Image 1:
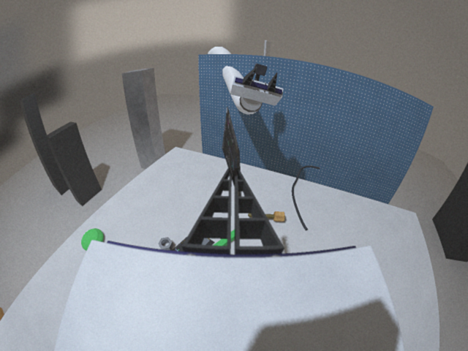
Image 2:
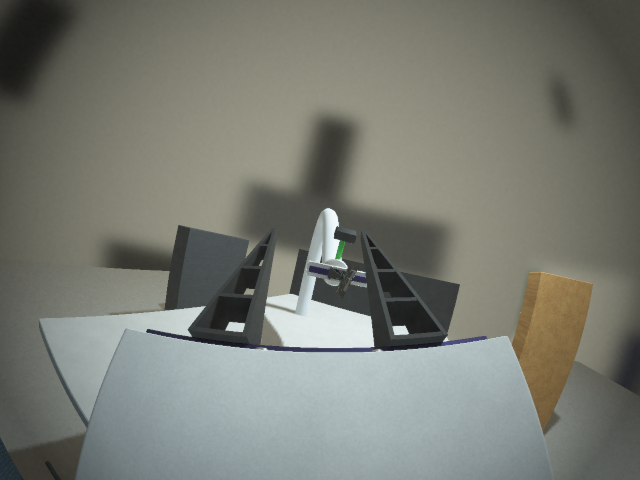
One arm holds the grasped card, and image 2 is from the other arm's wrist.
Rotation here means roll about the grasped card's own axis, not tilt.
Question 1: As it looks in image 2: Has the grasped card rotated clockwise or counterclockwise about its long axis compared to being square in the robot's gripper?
Clockwise
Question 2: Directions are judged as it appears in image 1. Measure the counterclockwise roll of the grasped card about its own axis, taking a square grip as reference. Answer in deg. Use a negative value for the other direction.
15
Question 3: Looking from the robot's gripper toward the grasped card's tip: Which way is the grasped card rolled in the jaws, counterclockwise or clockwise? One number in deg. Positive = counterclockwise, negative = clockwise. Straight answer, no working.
15
